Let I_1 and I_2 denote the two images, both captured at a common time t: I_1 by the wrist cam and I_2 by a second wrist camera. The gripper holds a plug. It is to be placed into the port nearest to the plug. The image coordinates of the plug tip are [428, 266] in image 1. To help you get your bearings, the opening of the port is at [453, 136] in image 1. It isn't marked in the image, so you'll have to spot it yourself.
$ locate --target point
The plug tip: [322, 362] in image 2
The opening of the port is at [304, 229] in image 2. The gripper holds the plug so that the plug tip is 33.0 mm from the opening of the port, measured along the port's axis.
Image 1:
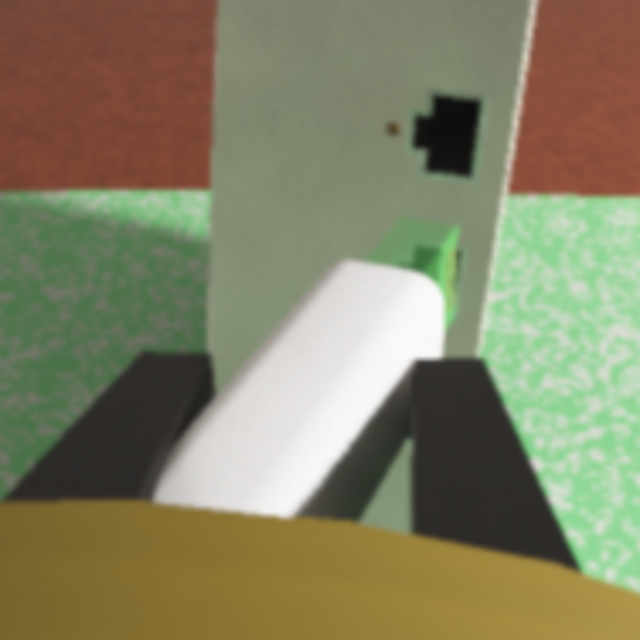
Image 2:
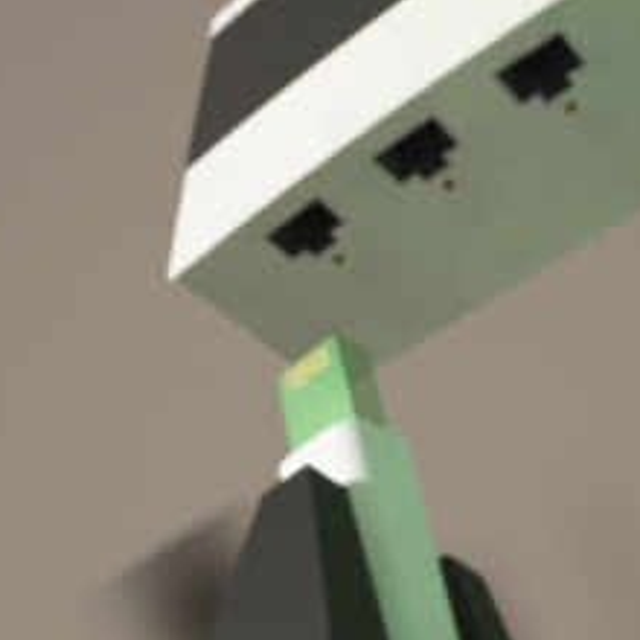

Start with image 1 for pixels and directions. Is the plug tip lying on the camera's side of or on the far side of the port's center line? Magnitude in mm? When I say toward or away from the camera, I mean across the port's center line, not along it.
3.1 mm to the far side
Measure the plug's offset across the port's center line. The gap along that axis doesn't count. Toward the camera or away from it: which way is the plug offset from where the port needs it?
Away
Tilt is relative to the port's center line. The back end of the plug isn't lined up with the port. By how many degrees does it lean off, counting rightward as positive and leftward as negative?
-14.0°
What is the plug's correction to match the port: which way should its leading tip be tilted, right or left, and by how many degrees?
Left, 14.0 degrees
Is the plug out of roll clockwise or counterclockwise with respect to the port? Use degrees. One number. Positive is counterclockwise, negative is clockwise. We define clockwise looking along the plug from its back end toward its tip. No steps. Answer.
4.9
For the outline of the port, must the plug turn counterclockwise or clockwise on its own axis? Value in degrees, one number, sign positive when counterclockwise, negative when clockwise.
-4.9
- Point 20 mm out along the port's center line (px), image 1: [445, 195]
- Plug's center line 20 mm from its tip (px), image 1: [365, 353]
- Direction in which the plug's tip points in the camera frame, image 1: [0.32, -0.46, 0.83]
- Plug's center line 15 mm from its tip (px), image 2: [342, 452]
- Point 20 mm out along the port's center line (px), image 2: [303, 308]
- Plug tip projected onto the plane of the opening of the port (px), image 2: [321, 222]
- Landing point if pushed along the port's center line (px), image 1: [444, 156]
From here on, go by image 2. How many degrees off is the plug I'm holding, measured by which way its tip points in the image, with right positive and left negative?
-10.1°
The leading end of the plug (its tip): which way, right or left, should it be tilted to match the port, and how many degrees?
Right, 10.1°
